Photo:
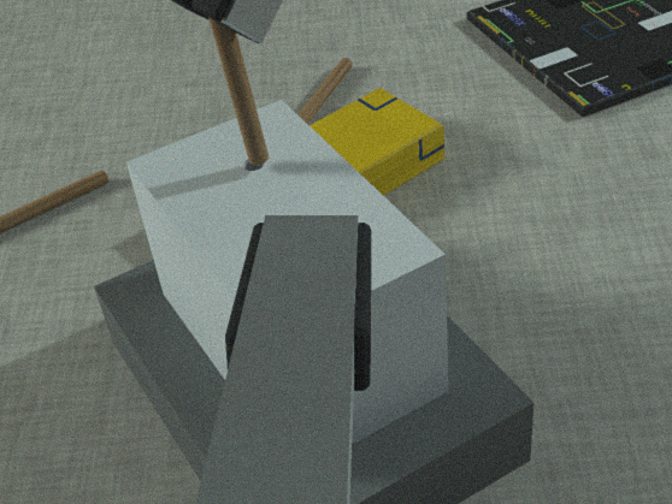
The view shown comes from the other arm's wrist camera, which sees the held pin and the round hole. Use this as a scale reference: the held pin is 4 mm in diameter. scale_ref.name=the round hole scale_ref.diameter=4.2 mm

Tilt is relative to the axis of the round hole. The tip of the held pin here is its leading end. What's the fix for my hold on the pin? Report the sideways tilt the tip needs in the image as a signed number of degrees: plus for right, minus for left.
-5°

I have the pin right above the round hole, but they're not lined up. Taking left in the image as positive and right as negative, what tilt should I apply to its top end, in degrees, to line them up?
-5°

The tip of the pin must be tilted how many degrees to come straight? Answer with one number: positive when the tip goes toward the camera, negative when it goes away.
-5°

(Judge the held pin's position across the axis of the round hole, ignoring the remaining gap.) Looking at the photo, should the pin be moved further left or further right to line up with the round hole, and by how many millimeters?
Further left, 1.3 mm

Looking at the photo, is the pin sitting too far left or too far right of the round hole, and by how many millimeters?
Too far right, 1.3 mm

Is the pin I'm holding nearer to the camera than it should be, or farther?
It's nearer than it should be.

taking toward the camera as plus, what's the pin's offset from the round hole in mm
+1.5 mm
